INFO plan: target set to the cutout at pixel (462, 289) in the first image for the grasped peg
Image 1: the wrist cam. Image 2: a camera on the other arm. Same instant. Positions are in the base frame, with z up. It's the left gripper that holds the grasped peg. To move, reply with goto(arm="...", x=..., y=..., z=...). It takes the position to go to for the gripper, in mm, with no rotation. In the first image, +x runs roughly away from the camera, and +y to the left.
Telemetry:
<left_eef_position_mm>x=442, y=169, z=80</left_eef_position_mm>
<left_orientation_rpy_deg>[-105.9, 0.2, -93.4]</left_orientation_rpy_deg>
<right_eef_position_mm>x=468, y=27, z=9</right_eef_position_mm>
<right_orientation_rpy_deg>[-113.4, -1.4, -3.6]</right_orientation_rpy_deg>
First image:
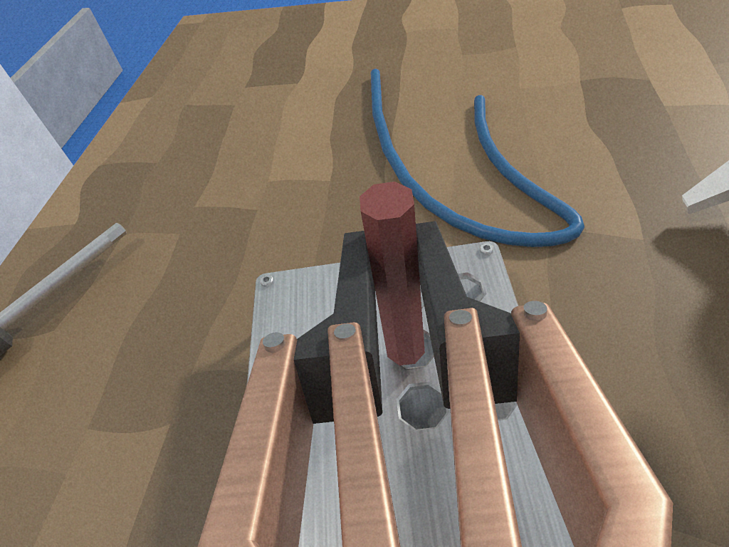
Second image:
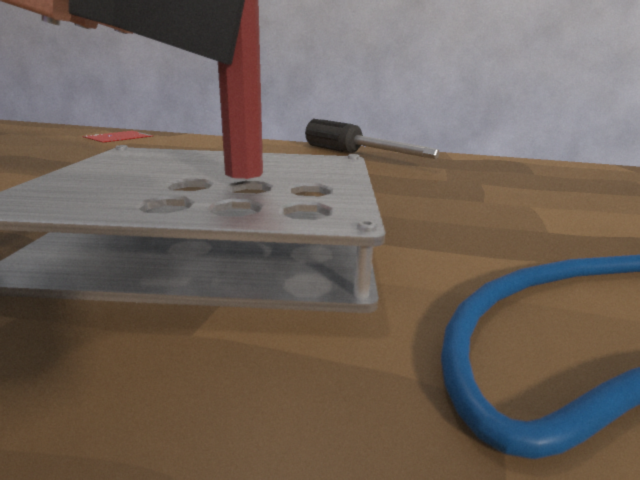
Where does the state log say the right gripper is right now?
x=468, y=27, z=9
